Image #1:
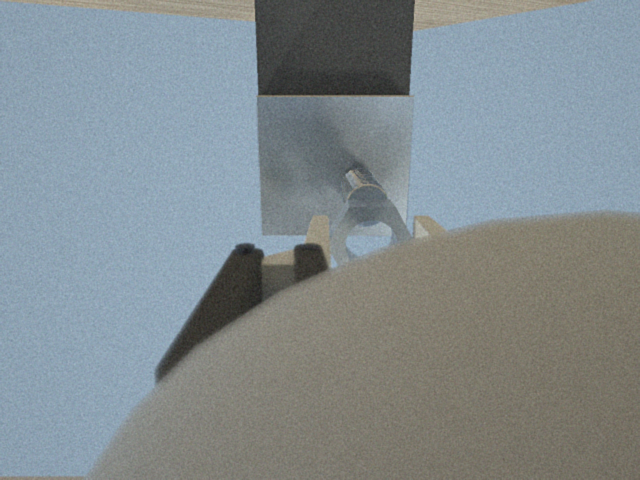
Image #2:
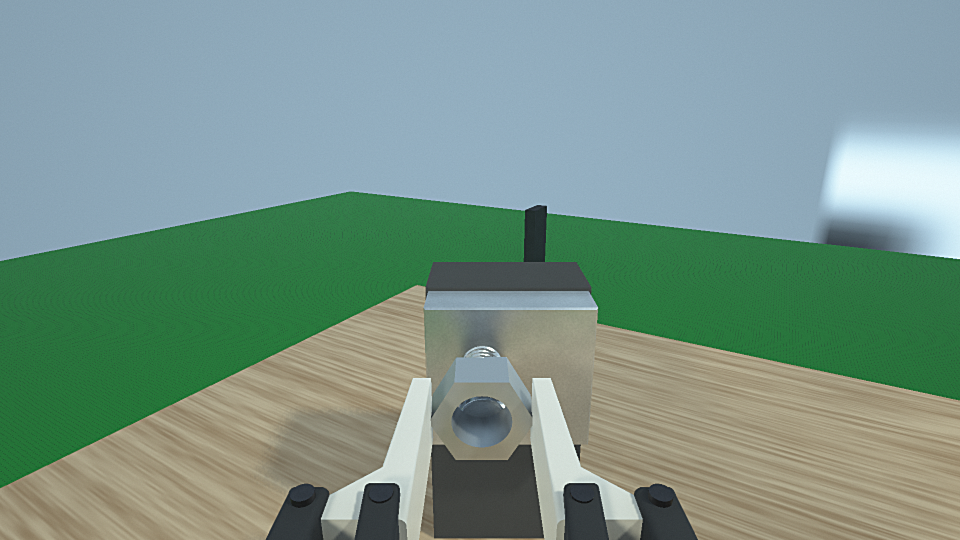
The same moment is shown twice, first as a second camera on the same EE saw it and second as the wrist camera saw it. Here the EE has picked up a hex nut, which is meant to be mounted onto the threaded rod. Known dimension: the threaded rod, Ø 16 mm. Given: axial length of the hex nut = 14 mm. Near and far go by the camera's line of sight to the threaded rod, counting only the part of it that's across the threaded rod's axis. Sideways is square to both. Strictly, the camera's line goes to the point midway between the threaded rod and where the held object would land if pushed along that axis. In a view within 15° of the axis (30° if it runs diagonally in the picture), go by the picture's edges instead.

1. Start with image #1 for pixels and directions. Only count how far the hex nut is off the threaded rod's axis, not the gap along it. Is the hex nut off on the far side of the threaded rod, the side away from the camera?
Yes

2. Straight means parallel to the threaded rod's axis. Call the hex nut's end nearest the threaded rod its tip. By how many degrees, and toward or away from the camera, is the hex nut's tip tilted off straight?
2 degrees, away from the camera.

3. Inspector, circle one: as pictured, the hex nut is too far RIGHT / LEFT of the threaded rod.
Left

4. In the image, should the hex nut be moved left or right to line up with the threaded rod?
Right

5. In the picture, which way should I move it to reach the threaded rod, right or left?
right
